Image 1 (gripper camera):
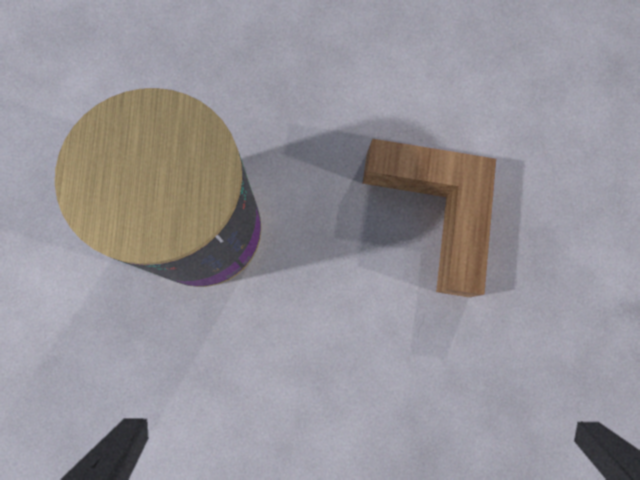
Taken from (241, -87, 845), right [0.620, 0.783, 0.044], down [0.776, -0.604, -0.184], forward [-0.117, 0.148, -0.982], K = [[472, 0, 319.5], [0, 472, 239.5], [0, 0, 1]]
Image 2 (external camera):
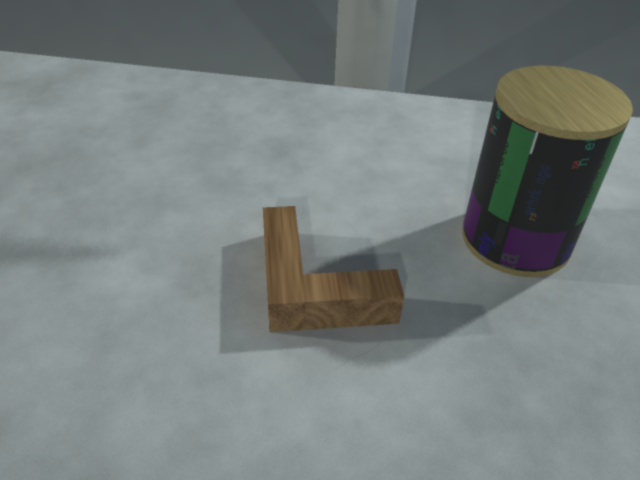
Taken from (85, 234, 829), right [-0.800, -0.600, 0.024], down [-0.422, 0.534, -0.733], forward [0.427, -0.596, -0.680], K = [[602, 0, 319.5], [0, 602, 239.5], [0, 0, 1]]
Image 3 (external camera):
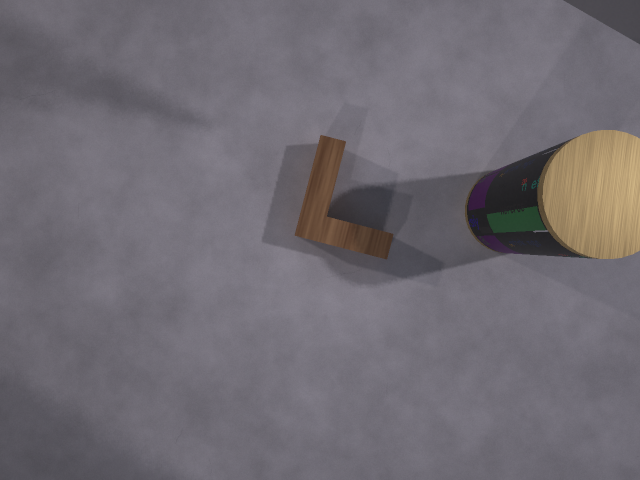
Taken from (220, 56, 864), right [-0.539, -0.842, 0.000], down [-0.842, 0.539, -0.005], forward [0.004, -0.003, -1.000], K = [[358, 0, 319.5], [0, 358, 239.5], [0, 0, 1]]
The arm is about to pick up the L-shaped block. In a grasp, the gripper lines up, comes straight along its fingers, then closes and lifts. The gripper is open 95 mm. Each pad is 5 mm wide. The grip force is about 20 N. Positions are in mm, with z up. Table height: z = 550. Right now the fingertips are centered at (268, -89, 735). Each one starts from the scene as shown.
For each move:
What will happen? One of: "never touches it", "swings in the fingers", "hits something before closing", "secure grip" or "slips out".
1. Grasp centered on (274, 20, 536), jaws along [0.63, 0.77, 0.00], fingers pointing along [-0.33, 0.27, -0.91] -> hits something before closing
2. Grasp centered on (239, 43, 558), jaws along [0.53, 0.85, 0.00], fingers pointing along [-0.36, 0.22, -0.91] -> secure grip
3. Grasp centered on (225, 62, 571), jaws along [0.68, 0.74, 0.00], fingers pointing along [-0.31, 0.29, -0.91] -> hits something before closing
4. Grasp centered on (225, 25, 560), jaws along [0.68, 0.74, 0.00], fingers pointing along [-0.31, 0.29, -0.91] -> secure grip
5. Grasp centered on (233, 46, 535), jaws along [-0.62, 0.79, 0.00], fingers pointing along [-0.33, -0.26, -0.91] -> hits something before closing
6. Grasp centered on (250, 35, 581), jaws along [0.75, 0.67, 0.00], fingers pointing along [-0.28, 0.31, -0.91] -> never touches it
